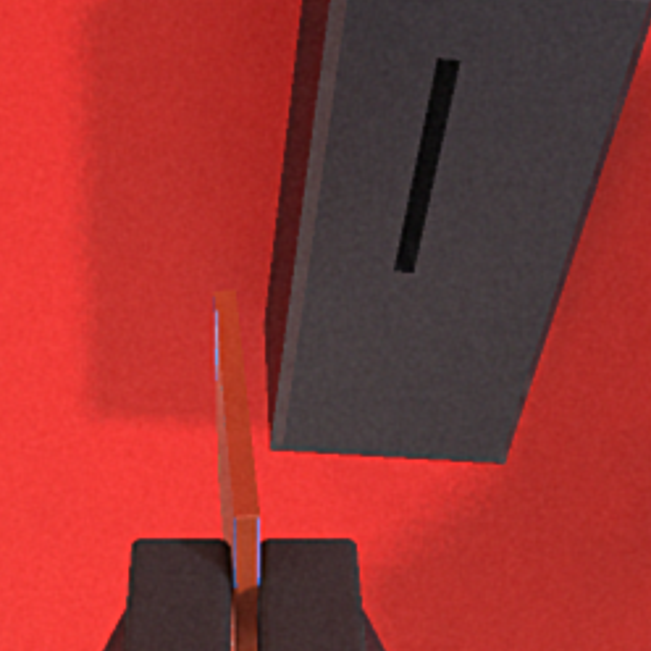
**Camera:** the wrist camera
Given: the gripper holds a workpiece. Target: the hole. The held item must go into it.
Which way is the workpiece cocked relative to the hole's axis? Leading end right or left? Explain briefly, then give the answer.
Leading end at [226, 389]
30 mm back along its center line: [245, 600]
If it were straight, that would be at [228, 600]
The difference has a component of 16.8 px right
At about 11.26 px/mm, that's 16.8 / 11.26 = 1.5 mm
Its rear end leans asin(1.5 / 30) = 3° that way, so its leading end points left
So: Left
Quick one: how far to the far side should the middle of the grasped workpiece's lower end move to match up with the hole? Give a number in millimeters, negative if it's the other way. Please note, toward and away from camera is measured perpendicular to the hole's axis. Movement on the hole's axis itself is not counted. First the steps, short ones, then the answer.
Leading end at [226, 389], hole at [424, 173]
Gap along the axis ≈ 21.7 mm
Pushed straight in, it lands at [225, 274]
Its miss has a component of 71.8 px to the far side
Scale that way ≈ 8.1 px/mm
Offset = 71.8 / 8.1 = 8.9 mm
So: -8.9
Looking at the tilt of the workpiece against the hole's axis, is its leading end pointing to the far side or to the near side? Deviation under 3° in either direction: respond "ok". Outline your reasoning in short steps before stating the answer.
Leading end at [226, 389]
30 mm back along its center line: [245, 600]
If it were straight, that would be at [228, 600]
The difference has a component of 2.6 px to the far side
At about 7.79 px/mm, that's 2.6 / 7.79 = 0.3 mm
Its rear end leans asin(0.3 / 30) = 1° that way, so its leading end points to the near side
So: ok
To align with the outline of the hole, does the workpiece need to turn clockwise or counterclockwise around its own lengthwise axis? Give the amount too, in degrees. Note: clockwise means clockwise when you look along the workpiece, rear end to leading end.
5° clockwise
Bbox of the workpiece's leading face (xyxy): [214, 289, 236, 477]
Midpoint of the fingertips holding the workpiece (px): [244, 566]
